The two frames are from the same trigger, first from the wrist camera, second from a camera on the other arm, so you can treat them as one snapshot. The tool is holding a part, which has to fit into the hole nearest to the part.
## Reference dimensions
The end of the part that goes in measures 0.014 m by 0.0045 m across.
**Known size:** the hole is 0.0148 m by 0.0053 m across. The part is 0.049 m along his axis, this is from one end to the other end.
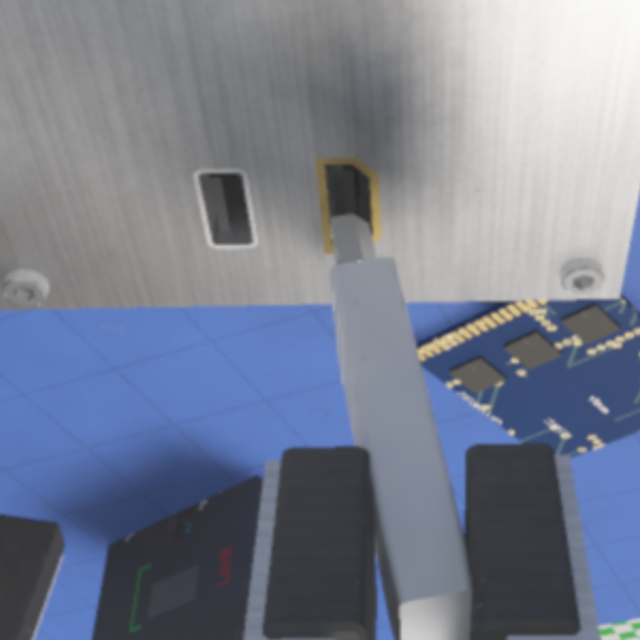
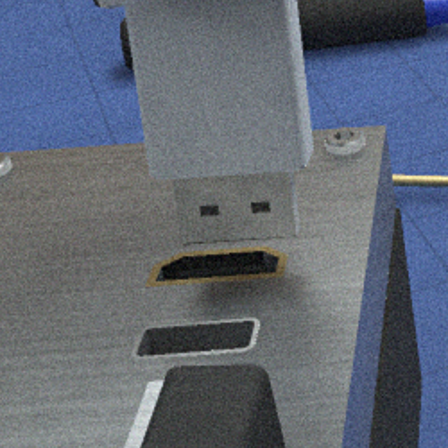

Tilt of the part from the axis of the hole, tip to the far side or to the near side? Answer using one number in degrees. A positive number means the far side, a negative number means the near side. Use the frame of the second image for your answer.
-10

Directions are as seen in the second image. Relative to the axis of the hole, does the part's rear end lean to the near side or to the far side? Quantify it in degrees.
Far side, 10°

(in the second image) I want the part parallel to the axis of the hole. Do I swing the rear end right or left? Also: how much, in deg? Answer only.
Left, 3°

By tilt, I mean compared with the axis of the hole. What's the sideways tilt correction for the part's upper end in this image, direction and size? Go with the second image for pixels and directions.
Left, 3°

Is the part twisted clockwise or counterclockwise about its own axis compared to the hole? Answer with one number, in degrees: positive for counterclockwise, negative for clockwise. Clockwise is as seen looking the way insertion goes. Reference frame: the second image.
0

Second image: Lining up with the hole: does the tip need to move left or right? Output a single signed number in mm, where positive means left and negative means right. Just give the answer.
3.5
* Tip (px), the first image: [351, 252]
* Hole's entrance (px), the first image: [350, 207]
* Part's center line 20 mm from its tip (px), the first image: [381, 386]
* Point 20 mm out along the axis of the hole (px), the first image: [346, 338]
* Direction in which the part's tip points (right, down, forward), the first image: [-0.19, -0.72, 0.66]
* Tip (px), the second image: [242, 234]
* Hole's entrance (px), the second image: [219, 265]
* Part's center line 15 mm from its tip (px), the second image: [227, 119]
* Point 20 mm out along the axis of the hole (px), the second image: [190, 124]
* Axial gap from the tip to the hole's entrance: 4.2 mm
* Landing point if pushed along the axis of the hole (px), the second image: [248, 262]
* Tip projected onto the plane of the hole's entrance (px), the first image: [352, 227]
